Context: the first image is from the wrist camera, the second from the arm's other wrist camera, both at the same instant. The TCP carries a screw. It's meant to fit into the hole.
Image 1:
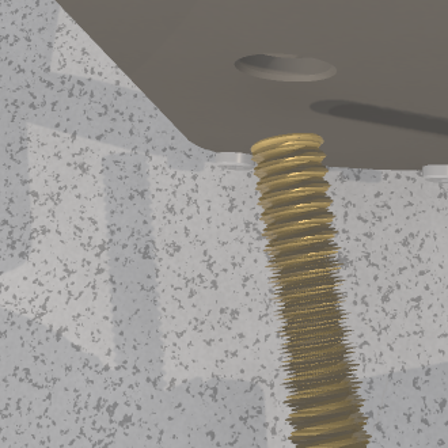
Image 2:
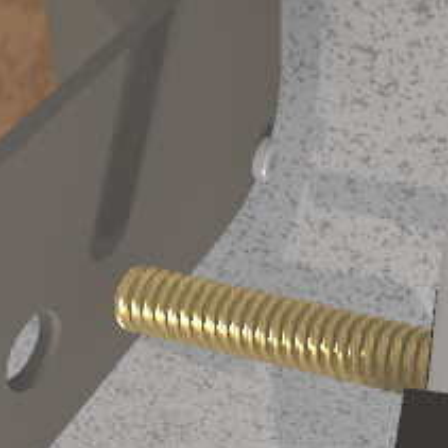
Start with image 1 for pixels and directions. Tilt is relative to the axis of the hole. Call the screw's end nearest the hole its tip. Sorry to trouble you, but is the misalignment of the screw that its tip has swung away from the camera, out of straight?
Yes
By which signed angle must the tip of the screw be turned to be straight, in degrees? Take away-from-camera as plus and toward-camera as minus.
-2.2°
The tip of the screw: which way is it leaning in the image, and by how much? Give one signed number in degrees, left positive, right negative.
11.9°
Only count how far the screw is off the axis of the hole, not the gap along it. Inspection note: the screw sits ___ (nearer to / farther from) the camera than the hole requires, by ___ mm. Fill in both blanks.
Farther from, 12.0 mm
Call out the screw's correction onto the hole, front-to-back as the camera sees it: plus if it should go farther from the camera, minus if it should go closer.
-12.0 mm
